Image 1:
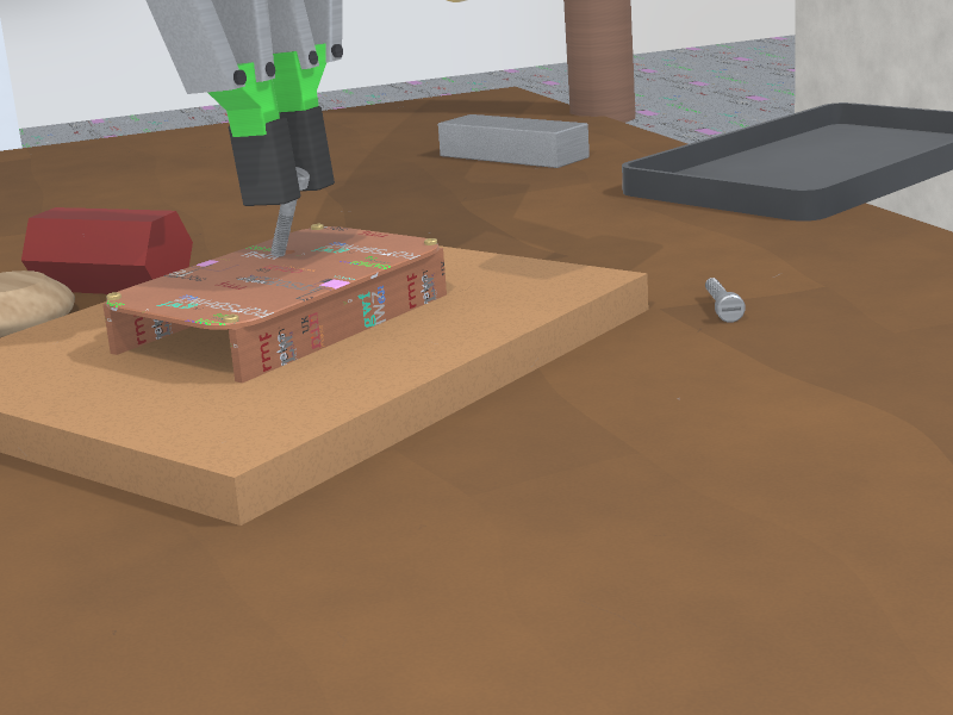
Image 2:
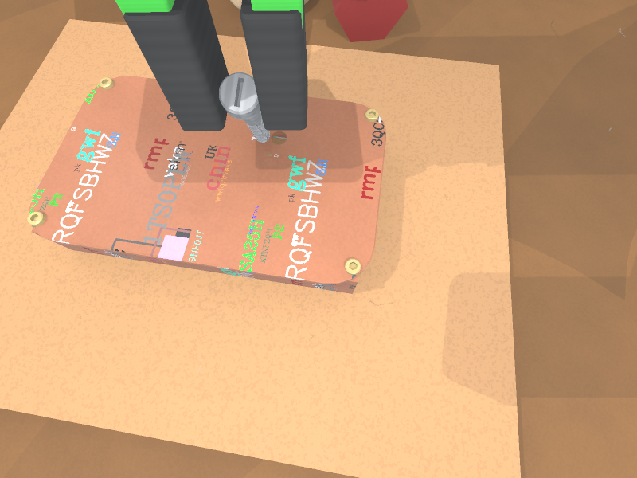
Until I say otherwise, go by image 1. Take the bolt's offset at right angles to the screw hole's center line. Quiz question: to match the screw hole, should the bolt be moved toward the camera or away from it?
Away from it
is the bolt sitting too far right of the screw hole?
no
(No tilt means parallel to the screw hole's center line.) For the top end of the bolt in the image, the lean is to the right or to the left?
right
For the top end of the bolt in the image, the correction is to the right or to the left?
left
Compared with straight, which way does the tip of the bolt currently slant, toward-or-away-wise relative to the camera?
Away from the camera
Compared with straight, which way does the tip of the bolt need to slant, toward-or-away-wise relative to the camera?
Toward the camera
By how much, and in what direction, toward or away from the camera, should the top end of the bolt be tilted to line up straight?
13° away from the camera
